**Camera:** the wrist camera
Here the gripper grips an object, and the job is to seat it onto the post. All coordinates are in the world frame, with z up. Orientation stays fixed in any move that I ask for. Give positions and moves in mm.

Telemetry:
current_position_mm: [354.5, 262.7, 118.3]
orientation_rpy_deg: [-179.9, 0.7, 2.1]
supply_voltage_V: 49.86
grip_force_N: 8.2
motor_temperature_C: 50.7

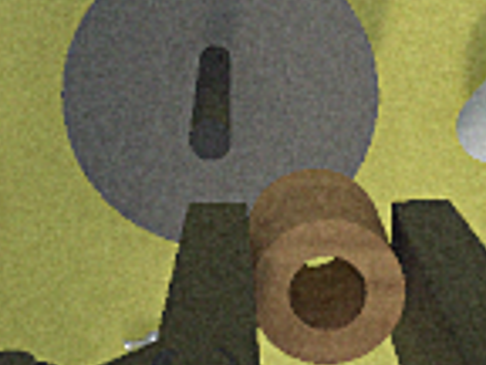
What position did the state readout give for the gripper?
[354.5, 262.7, 118.3]

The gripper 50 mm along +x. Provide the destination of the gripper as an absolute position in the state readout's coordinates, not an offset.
[404.5, 262.7, 118.3]

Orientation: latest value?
[-179.9, 0.7, 2.1]
